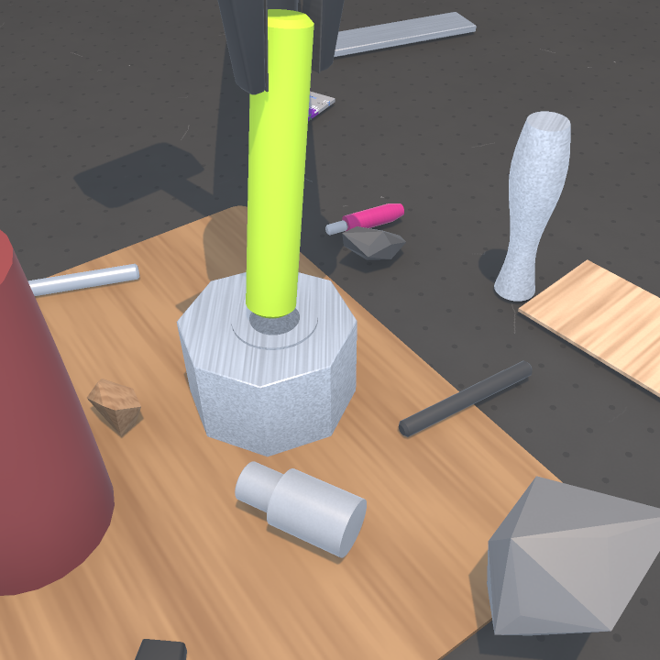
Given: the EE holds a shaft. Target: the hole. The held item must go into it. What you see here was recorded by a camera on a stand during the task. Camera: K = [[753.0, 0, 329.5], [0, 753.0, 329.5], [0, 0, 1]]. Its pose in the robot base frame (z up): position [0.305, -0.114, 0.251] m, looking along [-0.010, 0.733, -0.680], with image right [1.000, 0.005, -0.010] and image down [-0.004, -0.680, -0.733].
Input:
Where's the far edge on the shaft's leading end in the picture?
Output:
(269, 297)

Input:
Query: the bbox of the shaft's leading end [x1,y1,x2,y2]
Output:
[250, 297, 290, 318]

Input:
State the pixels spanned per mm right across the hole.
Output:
2.6

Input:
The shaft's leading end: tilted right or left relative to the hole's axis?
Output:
Left

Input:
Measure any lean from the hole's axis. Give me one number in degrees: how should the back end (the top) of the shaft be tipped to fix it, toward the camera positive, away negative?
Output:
+8.6°

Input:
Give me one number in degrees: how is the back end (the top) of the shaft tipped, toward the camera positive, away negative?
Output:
-8.6°

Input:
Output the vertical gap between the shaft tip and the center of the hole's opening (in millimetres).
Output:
4 mm

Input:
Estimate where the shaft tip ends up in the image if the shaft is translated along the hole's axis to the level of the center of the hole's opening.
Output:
(271, 315)

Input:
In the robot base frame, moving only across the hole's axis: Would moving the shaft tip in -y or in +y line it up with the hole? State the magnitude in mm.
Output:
-y, 1 mm

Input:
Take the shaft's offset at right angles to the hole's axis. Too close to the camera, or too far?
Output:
Too far.

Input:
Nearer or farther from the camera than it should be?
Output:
farther

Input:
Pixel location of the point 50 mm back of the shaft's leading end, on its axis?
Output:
(276, 183)

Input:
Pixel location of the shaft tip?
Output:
(270, 307)

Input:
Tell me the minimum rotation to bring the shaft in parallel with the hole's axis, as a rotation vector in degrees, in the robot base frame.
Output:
[9, -5, 0]

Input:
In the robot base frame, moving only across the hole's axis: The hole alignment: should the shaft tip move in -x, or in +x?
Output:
+x

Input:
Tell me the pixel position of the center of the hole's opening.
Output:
(274, 317)

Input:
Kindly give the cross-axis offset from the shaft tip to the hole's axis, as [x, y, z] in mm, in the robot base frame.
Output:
[1.3, -1.4, 0.0]

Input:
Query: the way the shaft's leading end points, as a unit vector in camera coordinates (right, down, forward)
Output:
[-0.08, 0.83, 0.55]

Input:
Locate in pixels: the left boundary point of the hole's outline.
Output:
(249, 319)

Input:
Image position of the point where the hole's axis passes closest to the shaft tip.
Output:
(274, 310)

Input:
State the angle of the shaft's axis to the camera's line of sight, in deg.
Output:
57.9 deg

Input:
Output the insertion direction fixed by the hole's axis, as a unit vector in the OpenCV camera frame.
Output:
[0.01, 0.73, 0.68]
